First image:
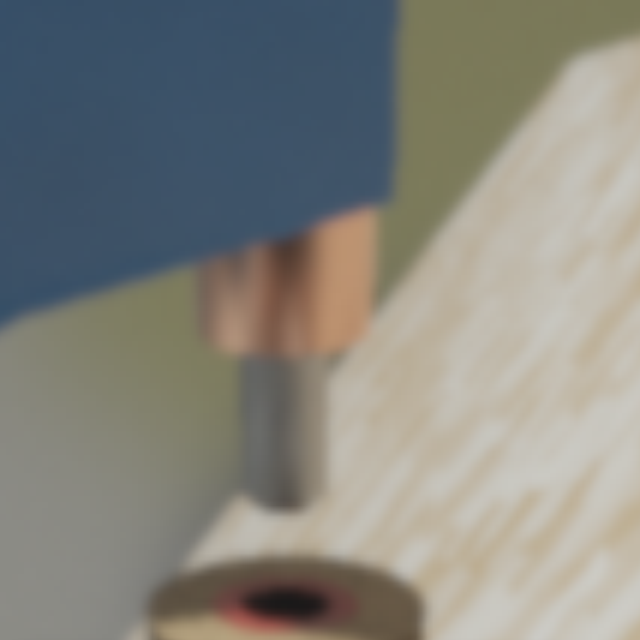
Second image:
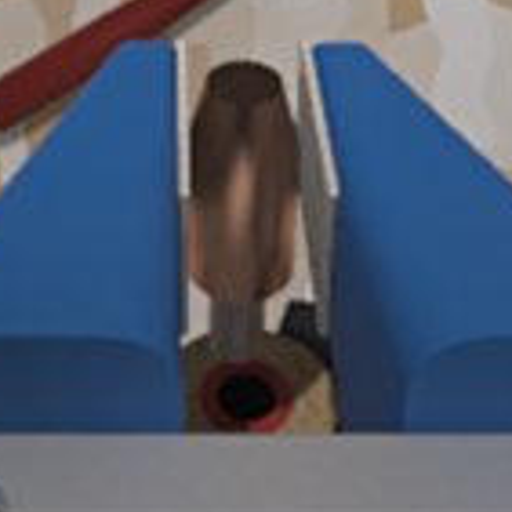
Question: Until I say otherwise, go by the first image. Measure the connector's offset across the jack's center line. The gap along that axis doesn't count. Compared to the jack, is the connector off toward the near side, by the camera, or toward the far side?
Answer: Toward the far side, 1.2 mm.
